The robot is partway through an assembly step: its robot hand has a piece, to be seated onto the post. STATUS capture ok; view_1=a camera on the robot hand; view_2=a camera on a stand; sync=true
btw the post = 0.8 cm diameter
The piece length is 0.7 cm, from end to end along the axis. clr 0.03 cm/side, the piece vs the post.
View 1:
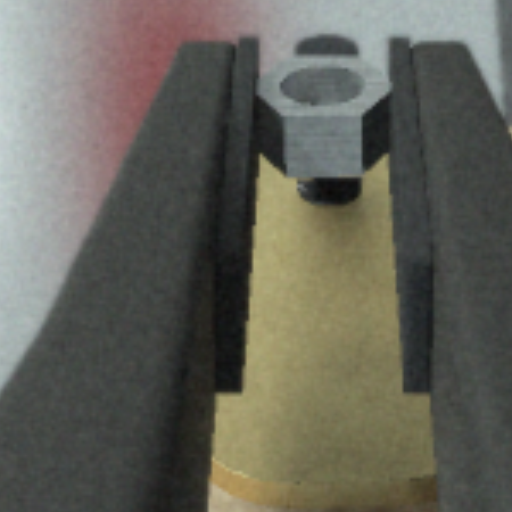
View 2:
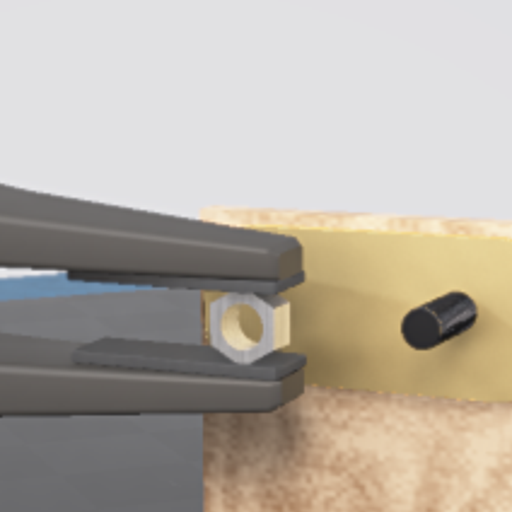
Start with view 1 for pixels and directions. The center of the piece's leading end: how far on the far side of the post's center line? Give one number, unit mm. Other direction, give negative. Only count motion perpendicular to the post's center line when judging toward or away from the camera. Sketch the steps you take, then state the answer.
View 1: leading end at (324, 146), post at (325, 47)
View 2: leading end at (259, 320), post at (420, 329)
Let g be the gap along the axis, d the offset away from view 1's camera, and s the offset to the right in view 1
s ≈ -0.5 mm
In view 1 it looks -9.8 mm out along the axis: 0.91 g + 0.42 d = -9.8
In view 2 it looks 25.7 mm out along the axis: 0.4 g - 0.81 d + 0.42 s = 25.7
Solving: g = 3.3 mm, d = -30.4 mm
=> -30.4
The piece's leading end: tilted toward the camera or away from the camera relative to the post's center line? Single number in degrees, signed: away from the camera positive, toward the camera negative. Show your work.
Leading end at (324, 146)
10 mm back along its center line: (322, 55)
If it were straight, that would be at (321, 54)
The difference has a component of 0.8 px toward the camera
At about 4.35 px/mm, that's 0.8 / 4.35 = 0.2 mm
Its tail end leans asin(0.2 / 10) = 1° that way, so its leading end points away from the camera
=> +1
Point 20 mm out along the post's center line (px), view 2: (376, 350)
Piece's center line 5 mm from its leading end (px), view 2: (246, 325)
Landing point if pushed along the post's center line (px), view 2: (266, 317)
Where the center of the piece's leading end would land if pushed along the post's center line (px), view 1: (325, 175)
